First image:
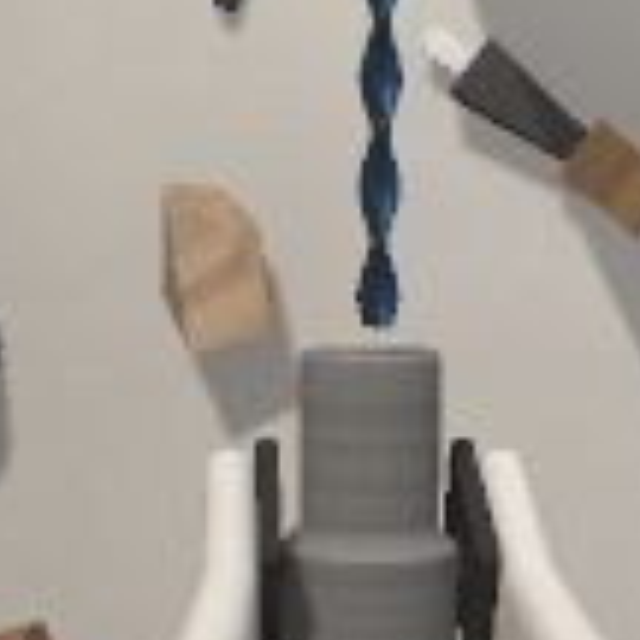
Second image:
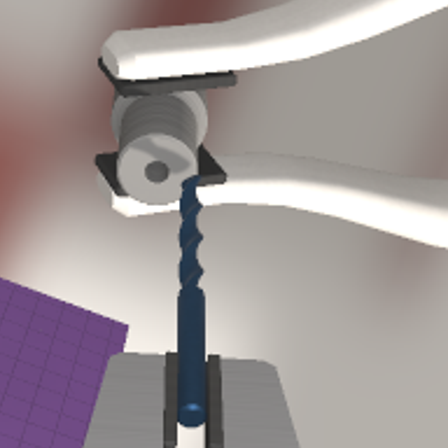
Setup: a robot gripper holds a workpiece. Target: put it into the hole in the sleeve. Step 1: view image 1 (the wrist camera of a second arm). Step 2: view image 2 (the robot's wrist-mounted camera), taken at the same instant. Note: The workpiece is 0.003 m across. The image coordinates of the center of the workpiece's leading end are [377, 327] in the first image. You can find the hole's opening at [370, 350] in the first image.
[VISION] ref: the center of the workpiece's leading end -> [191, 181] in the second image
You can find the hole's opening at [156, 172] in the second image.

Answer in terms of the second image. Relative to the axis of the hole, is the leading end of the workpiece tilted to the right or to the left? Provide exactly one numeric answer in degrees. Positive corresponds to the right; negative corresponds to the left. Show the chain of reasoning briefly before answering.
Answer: Leading end at [191, 181]
30 mm back along its center line: [191, 312]
If it were straight, that would be at [191, 312]
The difference has a component of 0.0 px to the right
At about 9.0 px/mm, that's 0.0 / 9.0 = 0.0 mm
Its tail end leans asin(0.0 / 30) = 0° that way
Answer: 0

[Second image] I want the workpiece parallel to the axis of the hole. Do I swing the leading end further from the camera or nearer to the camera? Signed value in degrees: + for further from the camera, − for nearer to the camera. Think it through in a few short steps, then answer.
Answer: If it were straight, the workpiece would be seen about 29° from end-on
It's seen about 29° from end-on
Its tail end leans 29 - 29 = 0°
Answer: 0
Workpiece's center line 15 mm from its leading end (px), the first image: [380, 114]
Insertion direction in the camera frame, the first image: [0.00, 0.99, 0.17]
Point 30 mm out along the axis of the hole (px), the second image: [150, 300]
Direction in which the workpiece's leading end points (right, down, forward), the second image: [0.01, -0.56, 0.83]
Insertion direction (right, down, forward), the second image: [0.01, -0.56, 0.83]
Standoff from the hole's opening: 2.0 mm
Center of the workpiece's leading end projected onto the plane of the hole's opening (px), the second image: [191, 173]
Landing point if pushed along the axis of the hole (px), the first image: [376, 354]
